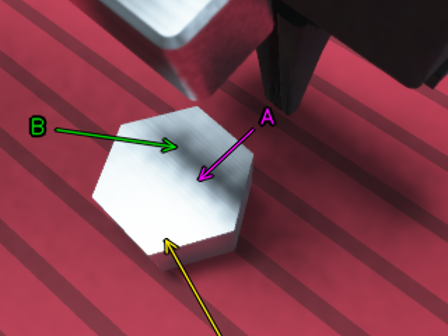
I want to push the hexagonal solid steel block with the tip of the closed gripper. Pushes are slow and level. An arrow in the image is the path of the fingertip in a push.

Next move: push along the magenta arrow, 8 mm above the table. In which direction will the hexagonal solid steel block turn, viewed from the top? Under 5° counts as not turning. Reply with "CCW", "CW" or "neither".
neither
